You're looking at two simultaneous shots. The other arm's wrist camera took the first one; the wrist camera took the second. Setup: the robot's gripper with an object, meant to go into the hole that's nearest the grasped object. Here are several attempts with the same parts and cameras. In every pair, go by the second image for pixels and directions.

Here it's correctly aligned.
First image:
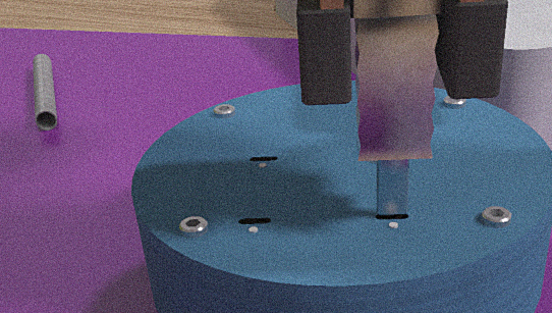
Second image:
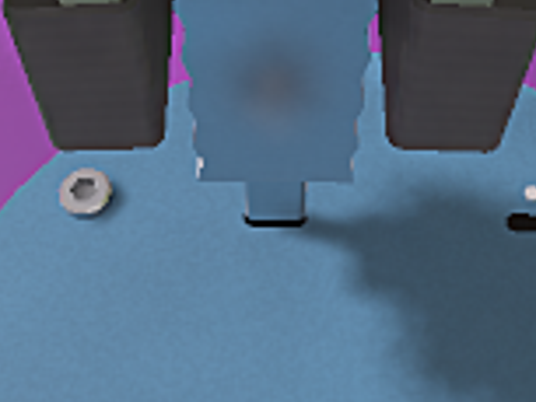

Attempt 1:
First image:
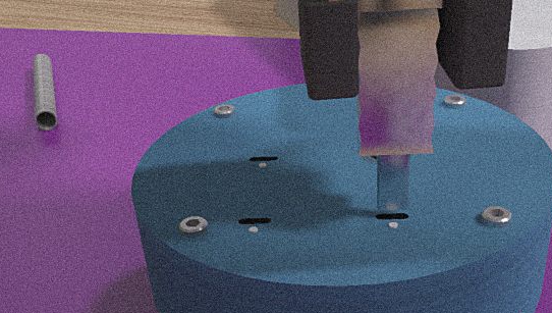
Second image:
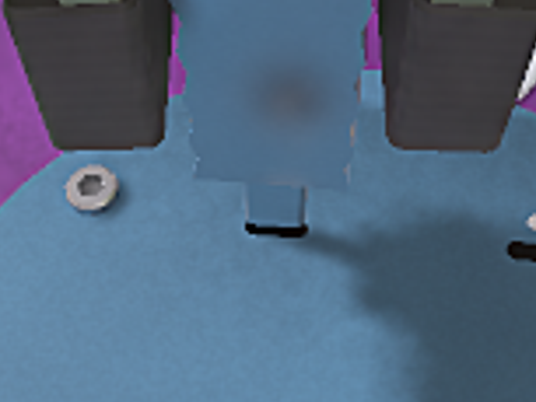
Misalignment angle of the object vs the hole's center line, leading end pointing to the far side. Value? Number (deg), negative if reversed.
0
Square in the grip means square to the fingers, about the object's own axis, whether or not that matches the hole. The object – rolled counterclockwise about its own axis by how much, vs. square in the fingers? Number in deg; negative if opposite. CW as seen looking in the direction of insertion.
-5
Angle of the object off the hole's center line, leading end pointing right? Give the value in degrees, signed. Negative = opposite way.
0
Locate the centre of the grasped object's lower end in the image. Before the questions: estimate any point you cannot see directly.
(275, 218)
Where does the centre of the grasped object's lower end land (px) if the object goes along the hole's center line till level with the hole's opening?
(275, 228)

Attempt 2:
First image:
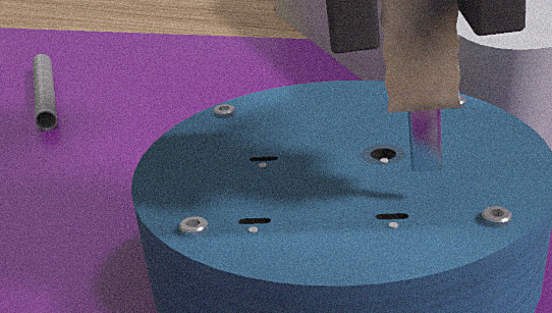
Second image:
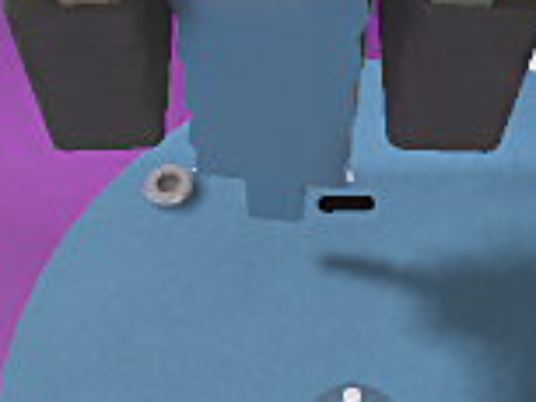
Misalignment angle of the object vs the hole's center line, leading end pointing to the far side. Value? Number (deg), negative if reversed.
5
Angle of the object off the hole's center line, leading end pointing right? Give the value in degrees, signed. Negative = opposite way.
-4
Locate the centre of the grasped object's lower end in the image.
(275, 212)
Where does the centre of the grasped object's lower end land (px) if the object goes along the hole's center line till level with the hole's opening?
(280, 248)
